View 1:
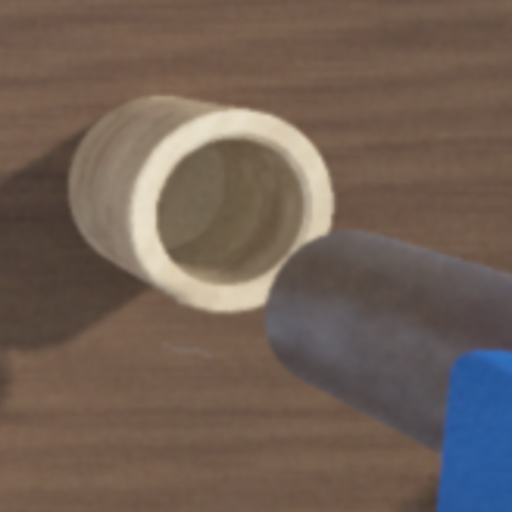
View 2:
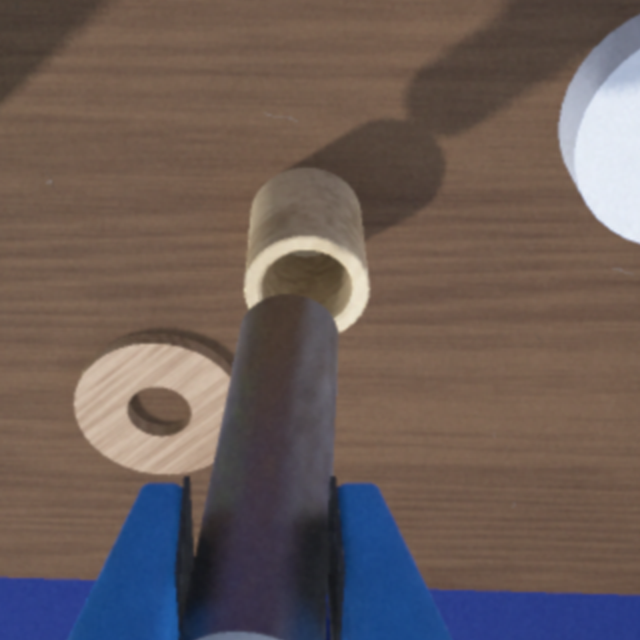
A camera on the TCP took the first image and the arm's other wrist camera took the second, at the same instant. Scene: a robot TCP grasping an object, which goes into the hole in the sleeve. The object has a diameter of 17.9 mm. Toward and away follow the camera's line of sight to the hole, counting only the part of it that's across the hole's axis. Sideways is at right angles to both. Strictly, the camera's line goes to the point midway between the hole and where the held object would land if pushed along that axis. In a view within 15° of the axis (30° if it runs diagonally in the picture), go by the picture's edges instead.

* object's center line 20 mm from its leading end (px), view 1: [443, 351]
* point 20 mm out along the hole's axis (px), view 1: [295, 237]
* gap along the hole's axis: 25.6 mm
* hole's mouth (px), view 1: [232, 213]
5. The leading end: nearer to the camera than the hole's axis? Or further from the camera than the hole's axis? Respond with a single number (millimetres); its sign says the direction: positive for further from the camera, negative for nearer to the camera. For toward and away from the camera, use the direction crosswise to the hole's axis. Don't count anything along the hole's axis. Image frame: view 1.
6.1
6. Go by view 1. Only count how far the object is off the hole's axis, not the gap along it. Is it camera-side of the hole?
No.
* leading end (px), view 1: [342, 309]
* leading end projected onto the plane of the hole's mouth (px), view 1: [255, 269]
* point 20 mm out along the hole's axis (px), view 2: [307, 349]
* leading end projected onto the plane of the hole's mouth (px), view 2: [290, 260]
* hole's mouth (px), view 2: [306, 290]
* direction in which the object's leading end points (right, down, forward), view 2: [0.10, -0.52, 0.85]
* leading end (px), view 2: [289, 335]
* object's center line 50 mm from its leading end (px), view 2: [262, 552]
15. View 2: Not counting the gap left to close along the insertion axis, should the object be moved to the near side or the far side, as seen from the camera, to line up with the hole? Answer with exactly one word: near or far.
far
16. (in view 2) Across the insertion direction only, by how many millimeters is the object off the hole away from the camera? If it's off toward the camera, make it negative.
-7.3 mm
